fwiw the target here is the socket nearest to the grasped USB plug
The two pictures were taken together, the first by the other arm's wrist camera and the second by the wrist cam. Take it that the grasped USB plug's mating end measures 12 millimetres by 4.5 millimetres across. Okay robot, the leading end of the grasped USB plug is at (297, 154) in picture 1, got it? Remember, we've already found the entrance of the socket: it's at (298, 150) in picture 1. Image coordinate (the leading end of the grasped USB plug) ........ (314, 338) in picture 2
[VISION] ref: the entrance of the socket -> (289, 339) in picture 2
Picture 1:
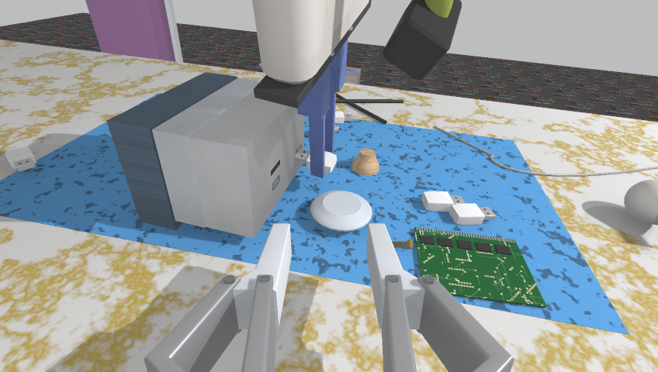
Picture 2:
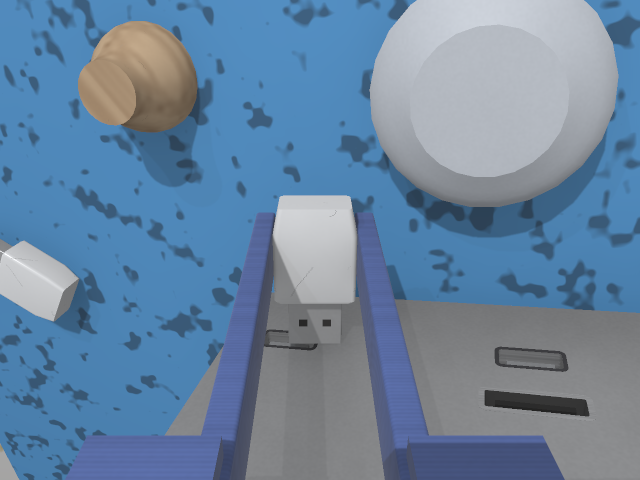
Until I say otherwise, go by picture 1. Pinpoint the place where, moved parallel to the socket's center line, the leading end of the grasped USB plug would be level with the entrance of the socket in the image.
(296, 153)
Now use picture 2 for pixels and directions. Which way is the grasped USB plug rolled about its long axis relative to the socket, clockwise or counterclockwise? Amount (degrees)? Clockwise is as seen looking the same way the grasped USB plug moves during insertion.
Counterclockwise, 15 degrees
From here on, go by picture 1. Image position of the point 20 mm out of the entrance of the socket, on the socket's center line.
(320, 154)
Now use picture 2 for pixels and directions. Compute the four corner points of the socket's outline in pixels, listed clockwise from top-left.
(268, 331), (318, 335), (312, 348), (260, 344)
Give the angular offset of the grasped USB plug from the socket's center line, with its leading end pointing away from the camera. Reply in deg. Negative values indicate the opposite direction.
-1
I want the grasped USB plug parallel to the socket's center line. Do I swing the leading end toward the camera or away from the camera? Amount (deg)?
Away, 1 degree
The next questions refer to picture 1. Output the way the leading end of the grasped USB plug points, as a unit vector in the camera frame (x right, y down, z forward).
[-0.94, -0.28, 0.21]
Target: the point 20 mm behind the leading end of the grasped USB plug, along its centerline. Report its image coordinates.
(318, 160)
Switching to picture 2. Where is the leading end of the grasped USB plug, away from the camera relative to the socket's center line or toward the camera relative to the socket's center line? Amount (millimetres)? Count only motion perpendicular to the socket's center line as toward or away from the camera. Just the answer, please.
Toward, 2.1 mm
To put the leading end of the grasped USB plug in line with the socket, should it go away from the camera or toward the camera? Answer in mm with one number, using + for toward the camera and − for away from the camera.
-2.1
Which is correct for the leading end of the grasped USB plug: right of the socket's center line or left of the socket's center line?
Right
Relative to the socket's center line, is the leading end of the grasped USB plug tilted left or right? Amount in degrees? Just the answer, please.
Left, 6 degrees
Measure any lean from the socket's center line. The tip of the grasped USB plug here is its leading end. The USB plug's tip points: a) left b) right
a
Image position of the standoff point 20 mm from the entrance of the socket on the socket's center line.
(279, 265)
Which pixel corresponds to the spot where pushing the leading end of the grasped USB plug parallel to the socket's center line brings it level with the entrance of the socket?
(315, 341)
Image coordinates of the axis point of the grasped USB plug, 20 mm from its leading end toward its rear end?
(314, 261)
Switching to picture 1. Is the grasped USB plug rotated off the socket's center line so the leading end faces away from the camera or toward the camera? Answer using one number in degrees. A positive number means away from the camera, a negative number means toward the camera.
+3
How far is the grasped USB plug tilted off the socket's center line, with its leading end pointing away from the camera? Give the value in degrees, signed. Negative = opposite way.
+3
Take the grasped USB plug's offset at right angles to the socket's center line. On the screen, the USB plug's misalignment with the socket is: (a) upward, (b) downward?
(b) downward
